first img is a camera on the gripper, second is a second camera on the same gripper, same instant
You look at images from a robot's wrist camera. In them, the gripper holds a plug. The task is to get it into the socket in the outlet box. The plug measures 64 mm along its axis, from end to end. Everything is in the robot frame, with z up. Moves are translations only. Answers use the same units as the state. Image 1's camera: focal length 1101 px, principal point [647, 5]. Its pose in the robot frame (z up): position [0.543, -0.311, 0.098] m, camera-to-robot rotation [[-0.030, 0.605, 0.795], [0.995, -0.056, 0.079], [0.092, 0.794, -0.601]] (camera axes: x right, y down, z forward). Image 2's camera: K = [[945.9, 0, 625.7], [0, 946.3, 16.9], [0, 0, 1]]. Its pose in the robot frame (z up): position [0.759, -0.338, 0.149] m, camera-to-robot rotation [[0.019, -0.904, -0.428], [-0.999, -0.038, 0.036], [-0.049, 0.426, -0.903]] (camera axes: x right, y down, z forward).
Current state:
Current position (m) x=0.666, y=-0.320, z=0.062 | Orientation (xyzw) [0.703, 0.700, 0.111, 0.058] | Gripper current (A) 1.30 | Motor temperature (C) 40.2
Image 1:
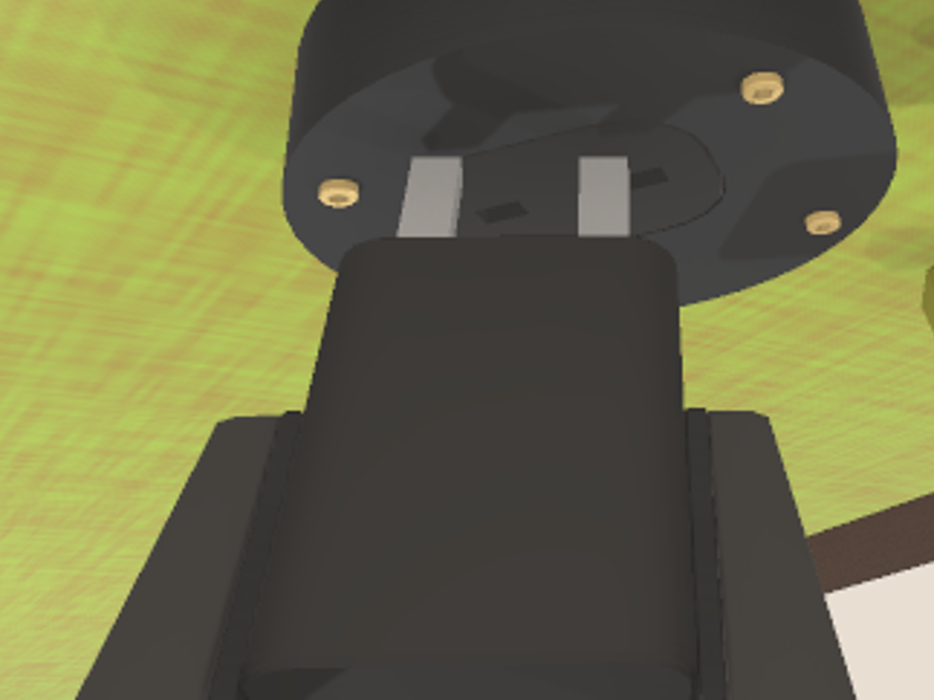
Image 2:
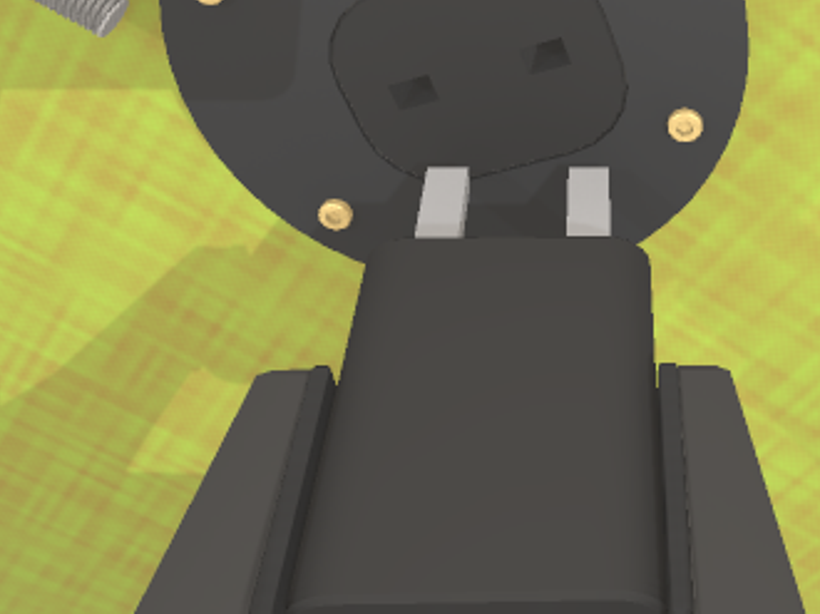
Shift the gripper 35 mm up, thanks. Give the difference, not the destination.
x=0.000, y=0.000, z=0.035
